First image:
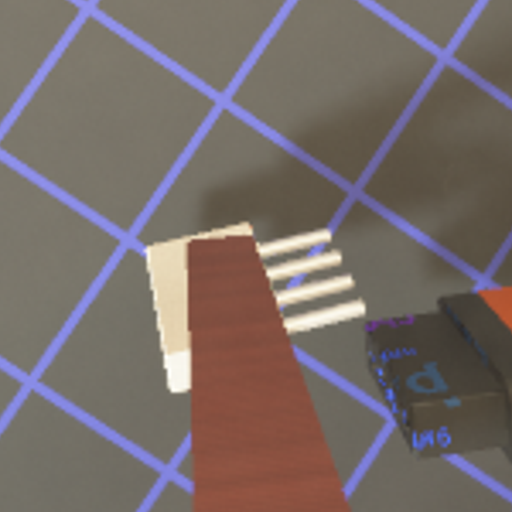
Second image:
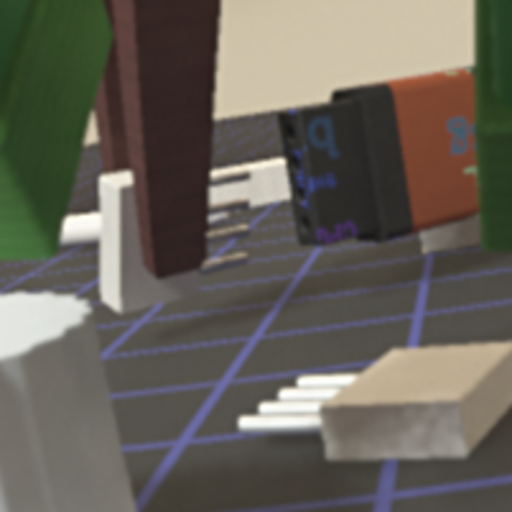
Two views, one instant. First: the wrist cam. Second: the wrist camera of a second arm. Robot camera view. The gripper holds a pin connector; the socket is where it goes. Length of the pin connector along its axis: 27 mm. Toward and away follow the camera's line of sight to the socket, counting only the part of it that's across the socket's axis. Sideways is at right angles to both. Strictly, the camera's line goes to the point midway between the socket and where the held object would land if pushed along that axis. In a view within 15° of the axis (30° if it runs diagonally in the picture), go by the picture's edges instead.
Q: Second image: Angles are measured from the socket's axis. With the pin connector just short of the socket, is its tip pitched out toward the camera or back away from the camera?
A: Back away from the camera
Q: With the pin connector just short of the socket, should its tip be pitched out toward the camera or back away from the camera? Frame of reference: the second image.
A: Out toward the camera
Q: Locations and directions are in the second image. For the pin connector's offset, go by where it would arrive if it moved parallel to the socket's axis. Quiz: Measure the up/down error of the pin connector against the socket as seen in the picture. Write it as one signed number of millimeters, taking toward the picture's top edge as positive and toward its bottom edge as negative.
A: -4.2 mm
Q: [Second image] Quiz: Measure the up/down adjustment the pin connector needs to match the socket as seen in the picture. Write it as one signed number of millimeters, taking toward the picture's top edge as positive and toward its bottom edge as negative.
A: +4.2 mm
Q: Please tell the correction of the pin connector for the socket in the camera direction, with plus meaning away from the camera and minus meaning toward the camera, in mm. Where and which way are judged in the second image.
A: -14.5 mm
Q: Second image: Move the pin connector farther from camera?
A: No
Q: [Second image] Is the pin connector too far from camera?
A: Yes
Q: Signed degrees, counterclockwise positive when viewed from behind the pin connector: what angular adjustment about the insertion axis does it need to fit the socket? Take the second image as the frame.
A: +17
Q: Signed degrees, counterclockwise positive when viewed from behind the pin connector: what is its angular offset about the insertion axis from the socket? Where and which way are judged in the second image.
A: -17
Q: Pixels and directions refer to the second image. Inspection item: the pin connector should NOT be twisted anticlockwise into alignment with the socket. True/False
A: False
